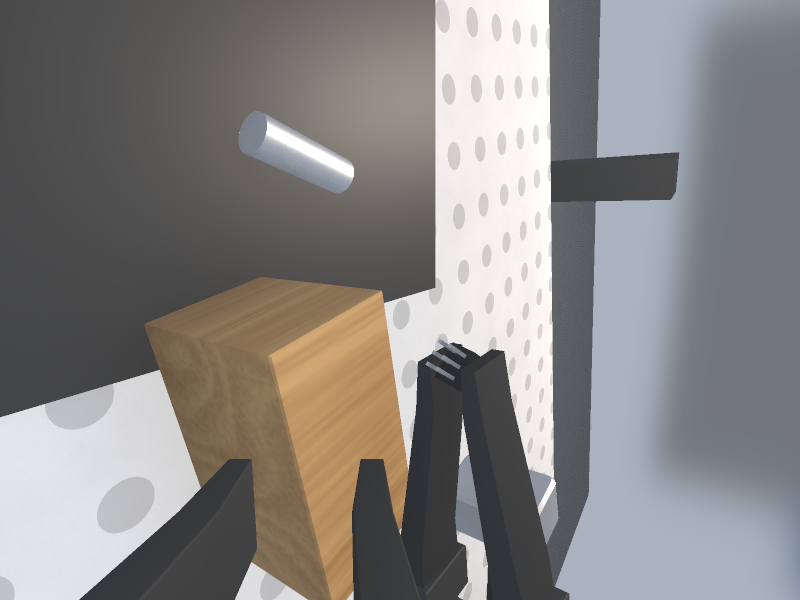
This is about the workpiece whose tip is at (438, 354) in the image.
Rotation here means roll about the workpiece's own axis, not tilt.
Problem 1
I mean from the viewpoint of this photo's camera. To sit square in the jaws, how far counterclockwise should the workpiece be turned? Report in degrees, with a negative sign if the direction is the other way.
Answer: 14

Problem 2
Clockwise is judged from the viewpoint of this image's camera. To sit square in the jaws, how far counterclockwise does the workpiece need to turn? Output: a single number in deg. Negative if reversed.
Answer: 14

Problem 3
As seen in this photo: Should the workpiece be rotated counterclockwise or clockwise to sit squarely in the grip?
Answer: Counterclockwise

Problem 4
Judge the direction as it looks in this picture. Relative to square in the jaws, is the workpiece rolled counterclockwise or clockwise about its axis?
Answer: Clockwise

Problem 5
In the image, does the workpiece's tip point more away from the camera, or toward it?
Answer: Toward
